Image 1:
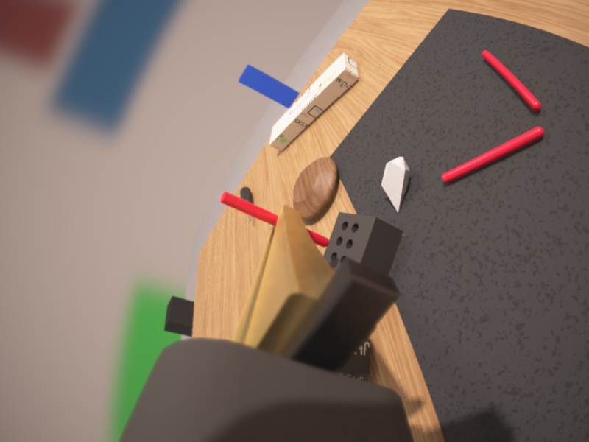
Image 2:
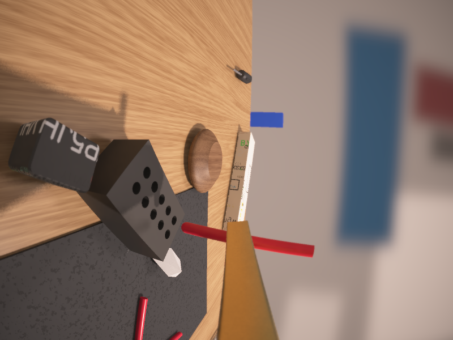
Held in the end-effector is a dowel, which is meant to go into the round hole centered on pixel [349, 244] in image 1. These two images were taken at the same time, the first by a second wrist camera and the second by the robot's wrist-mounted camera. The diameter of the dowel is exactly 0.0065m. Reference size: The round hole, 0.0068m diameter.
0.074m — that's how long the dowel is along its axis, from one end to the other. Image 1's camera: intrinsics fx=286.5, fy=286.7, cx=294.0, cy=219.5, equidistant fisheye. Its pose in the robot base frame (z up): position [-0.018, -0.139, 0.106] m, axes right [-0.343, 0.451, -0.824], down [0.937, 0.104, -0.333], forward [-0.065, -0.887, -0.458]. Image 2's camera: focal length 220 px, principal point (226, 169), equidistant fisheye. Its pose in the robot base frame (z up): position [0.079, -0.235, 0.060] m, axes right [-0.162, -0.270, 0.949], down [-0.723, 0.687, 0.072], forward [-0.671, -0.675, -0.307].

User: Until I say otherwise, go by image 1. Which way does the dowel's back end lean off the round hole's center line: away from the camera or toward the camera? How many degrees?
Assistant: Toward, 1.3°

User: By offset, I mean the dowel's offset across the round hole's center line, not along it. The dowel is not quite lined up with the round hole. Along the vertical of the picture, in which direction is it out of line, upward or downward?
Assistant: Downward

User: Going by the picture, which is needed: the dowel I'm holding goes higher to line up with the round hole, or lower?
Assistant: higher
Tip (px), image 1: (327, 243)
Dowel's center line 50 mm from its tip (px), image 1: (260, 213)
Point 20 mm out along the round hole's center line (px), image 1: (326, 235)
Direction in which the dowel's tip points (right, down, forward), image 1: [0.80, 0.37, 0.48]
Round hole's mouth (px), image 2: (160, 224)
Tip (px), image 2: (181, 226)
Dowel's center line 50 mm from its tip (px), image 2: (268, 244)
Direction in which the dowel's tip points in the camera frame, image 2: [-0.95, -0.12, 0.29]
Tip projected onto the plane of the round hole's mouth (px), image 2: (157, 221)
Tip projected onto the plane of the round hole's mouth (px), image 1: (347, 251)

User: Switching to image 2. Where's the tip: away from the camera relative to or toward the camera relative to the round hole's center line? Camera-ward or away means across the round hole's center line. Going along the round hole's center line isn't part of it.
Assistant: Toward

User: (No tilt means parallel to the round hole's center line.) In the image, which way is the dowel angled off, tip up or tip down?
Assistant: Tip up

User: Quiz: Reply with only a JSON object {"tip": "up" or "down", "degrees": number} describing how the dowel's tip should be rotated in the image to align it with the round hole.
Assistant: {"tip": "down", "degrees": 2.4}
